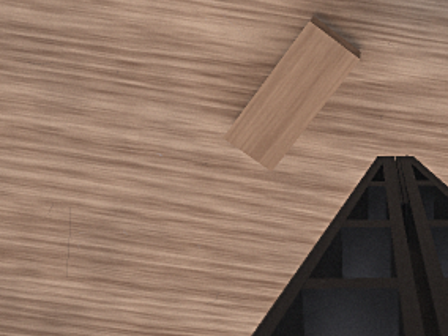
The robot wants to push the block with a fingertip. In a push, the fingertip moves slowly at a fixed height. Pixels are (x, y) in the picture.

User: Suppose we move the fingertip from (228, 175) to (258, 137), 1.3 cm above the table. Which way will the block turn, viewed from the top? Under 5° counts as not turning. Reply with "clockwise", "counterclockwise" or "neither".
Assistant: neither
